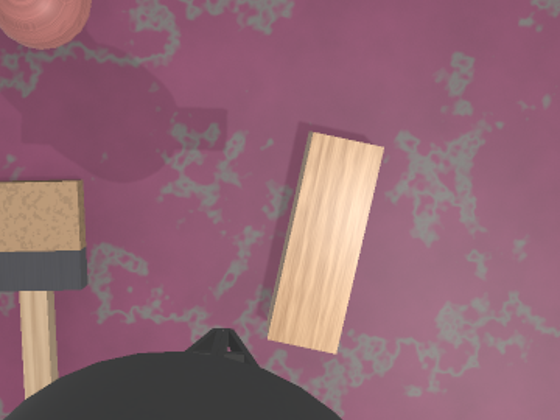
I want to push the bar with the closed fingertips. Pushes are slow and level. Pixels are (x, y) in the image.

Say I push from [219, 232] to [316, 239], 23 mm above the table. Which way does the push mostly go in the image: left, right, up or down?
right

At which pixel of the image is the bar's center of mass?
[322, 239]

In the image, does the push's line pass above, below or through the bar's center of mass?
Through it

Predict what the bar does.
It slides along with almost no turn.
